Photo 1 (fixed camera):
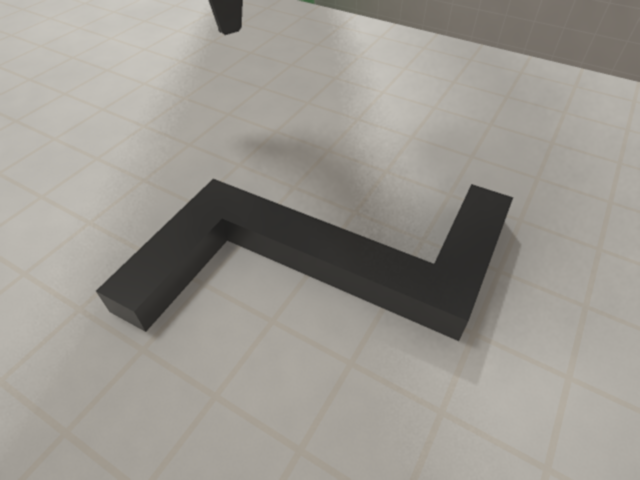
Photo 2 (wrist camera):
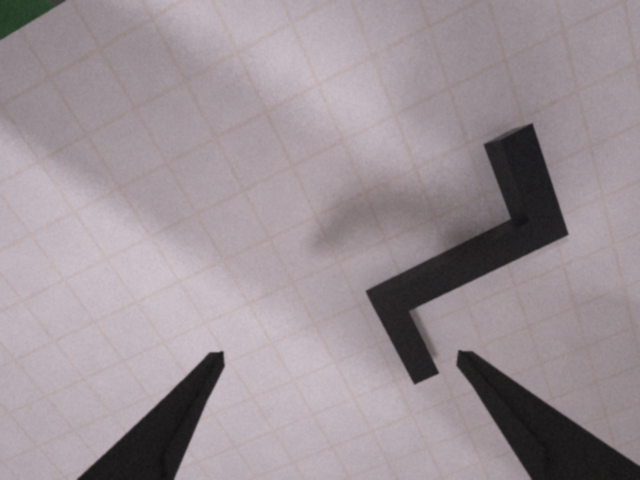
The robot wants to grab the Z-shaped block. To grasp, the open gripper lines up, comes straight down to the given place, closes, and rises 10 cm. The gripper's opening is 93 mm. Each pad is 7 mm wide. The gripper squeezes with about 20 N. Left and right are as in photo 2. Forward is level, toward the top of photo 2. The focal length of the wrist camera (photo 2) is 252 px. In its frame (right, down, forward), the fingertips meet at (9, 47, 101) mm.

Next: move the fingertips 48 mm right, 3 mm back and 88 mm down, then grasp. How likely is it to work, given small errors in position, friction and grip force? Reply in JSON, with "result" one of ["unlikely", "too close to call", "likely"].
{"result": "unlikely"}

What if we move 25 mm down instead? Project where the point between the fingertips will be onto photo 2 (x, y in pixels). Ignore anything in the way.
(337, 325)

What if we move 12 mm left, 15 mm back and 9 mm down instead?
(311, 375)

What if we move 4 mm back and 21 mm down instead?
(337, 336)

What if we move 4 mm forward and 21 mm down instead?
(337, 320)

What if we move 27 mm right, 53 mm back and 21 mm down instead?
(386, 418)

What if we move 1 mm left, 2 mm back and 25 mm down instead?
(333, 328)

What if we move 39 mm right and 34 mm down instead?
(409, 315)

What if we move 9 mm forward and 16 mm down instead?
(338, 315)
